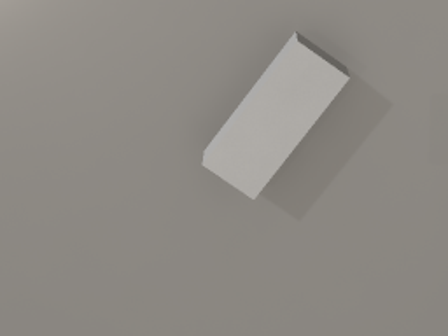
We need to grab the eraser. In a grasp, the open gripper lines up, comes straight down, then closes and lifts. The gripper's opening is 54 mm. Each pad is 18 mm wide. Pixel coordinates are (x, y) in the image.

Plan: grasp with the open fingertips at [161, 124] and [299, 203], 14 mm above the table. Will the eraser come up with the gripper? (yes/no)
no
